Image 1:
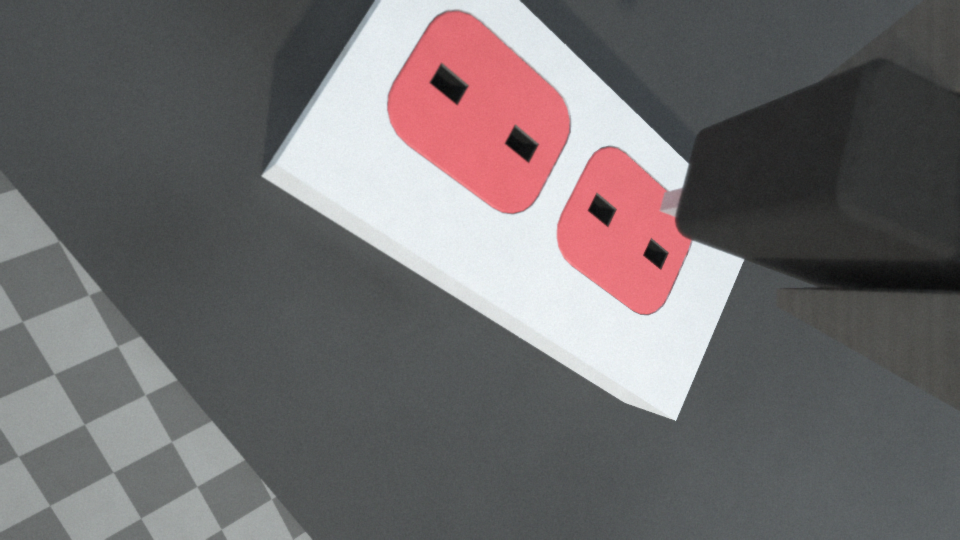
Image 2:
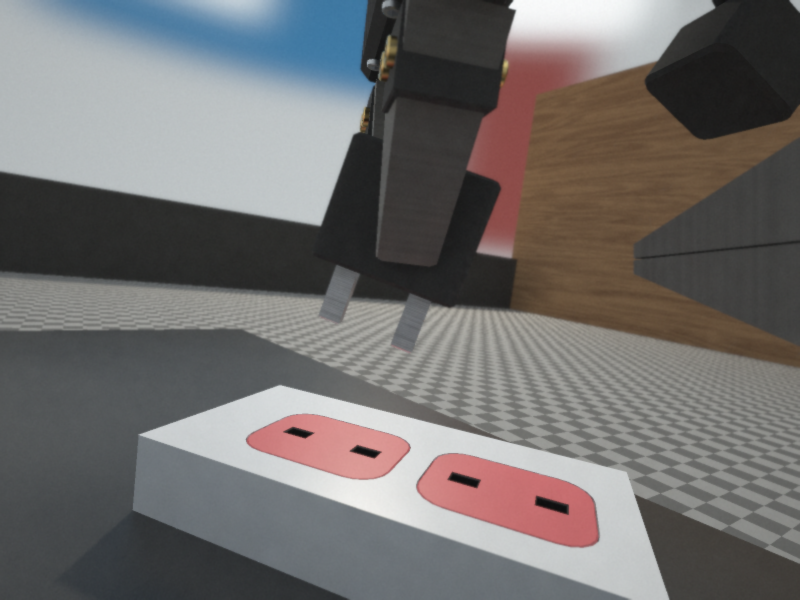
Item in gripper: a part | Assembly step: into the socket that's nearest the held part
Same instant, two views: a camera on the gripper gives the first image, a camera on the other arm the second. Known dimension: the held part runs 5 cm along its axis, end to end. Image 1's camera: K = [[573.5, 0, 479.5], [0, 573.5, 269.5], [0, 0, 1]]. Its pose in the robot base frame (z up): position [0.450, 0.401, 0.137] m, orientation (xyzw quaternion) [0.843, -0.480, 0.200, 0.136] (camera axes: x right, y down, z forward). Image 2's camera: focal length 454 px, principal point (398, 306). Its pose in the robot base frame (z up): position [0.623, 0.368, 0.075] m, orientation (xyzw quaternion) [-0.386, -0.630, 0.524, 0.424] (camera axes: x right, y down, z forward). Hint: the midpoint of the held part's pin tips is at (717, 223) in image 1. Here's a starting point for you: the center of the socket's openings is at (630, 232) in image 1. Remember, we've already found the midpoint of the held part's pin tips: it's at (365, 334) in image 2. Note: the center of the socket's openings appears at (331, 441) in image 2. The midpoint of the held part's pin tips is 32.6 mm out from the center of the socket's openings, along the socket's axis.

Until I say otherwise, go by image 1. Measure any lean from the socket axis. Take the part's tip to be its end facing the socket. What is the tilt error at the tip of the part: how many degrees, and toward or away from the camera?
13° away from the camera
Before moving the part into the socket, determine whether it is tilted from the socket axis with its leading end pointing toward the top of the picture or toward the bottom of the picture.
down
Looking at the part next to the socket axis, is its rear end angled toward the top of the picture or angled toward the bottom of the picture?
up
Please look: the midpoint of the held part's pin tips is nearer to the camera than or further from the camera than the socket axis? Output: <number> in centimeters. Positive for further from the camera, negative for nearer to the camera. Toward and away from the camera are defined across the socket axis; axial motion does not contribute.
-0.57
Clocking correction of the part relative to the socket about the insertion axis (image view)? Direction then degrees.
CW 13 deg
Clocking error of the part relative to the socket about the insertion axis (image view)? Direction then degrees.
CCW 13 deg
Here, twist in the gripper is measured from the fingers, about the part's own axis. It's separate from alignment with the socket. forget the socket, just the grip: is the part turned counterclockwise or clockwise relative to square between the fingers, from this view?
clockwise
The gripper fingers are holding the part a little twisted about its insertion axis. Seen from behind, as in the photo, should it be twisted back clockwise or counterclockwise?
Counterclockwise
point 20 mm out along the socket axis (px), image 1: (689, 231)
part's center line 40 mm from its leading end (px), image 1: (903, 196)
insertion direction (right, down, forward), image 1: [-0.47, -0.04, 0.88]
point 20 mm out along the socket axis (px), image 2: (339, 374)
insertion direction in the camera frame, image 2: [-0.13, 0.99, 0.09]
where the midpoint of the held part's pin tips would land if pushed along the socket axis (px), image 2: (351, 444)
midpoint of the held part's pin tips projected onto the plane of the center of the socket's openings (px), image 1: (613, 227)
